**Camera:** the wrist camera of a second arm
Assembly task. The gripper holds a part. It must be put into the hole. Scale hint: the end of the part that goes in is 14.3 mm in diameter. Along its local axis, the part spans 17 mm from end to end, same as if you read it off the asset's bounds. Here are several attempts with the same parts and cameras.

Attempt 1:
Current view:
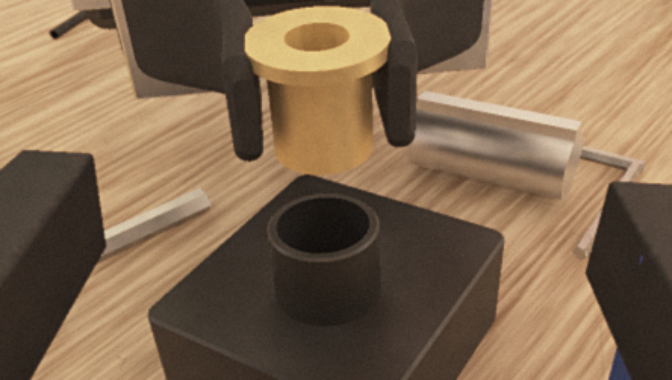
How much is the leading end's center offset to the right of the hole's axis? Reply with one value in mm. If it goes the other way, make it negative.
1.0
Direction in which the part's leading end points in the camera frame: [0.06, 0.74, 0.67]
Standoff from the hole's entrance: 14.7 mm

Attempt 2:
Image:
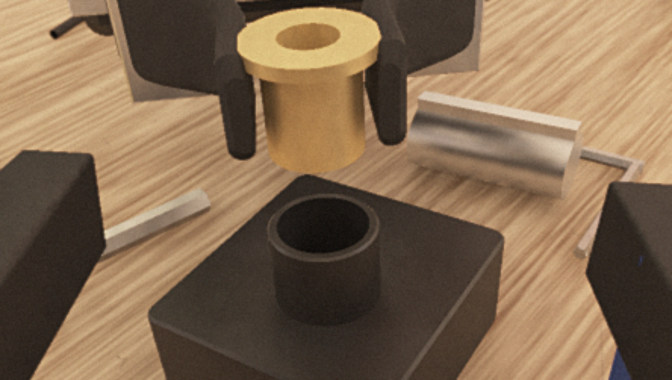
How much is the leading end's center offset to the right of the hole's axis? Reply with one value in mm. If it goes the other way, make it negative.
0.0
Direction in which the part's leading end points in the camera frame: [0.06, 0.75, 0.65]
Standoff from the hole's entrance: 14.2 mm

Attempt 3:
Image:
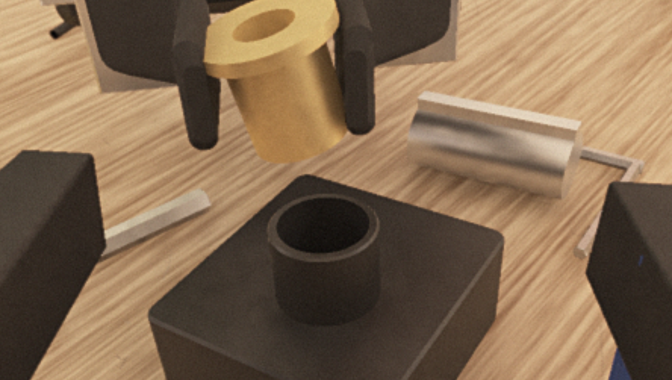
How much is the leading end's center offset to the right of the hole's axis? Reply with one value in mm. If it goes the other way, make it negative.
-1.9
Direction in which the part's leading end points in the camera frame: [0.28, 0.72, 0.64]
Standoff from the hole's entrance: 16.9 mm

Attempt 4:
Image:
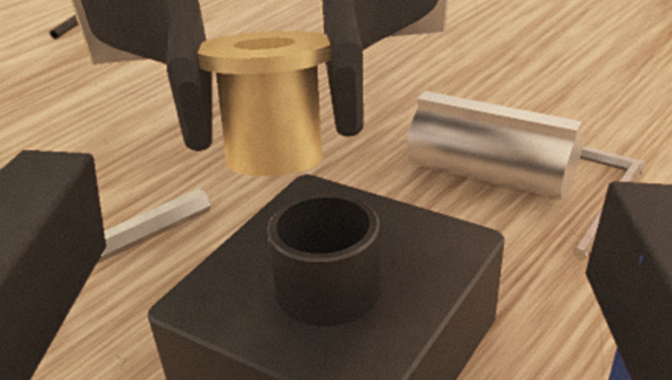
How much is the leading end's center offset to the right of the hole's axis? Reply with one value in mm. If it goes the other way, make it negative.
-6.4
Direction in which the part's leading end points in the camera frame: [0.05, 0.89, 0.46]
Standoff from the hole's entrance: 12.5 mm

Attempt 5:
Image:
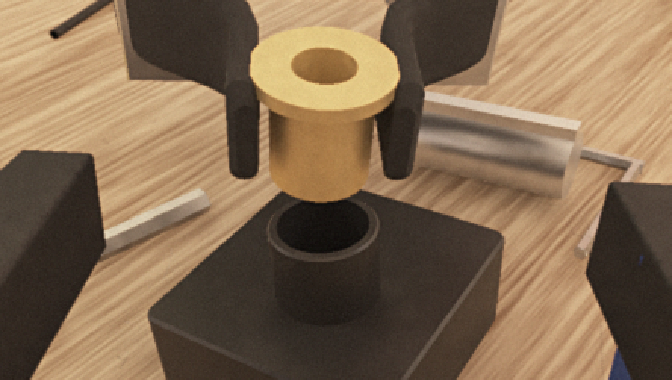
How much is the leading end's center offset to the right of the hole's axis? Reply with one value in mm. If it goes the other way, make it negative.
0.1
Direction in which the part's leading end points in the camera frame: [-0.05, 0.68, 0.74]
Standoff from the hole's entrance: 13.0 mm

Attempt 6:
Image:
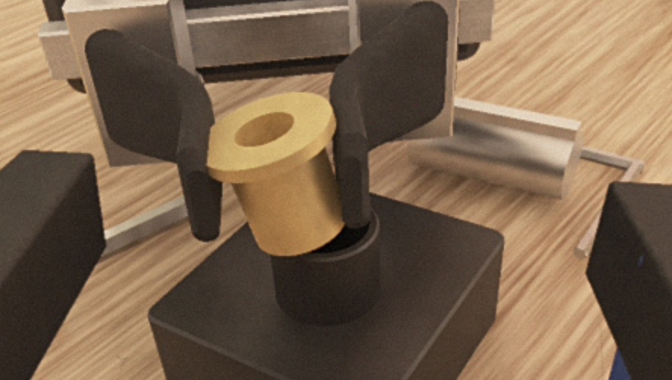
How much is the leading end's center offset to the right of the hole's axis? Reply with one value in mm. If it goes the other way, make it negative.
-3.3
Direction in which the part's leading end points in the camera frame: [0.28, 0.73, 0.62]
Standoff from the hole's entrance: 4.1 mm
